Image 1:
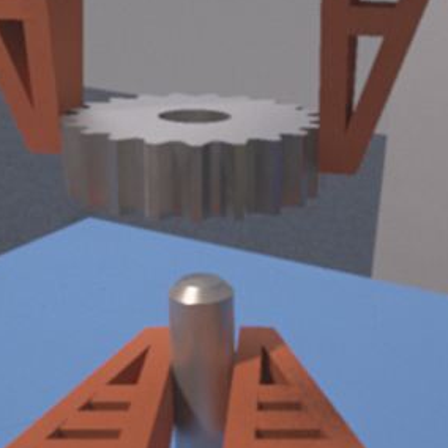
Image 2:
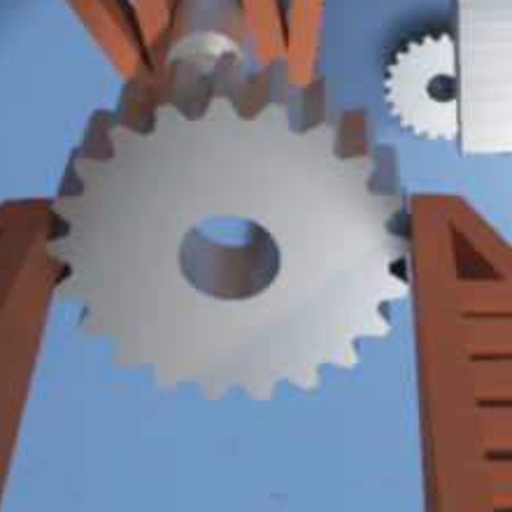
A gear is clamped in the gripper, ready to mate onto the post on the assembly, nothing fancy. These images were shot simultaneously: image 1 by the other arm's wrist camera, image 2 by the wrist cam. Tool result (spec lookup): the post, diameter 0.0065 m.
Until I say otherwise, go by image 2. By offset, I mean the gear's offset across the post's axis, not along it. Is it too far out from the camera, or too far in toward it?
Too far out from the camera, 6.9 mm.
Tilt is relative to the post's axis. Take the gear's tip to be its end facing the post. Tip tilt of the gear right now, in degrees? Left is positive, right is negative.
-2°
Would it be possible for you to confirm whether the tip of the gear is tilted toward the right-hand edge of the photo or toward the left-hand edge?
It is tilted toward the right-hand edge.
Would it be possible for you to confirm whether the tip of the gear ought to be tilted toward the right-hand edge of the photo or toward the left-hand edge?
It ought to be tilted toward the left-hand edge.
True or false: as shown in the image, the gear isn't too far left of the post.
True
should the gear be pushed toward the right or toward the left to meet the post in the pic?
toward the left
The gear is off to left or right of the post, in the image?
Right
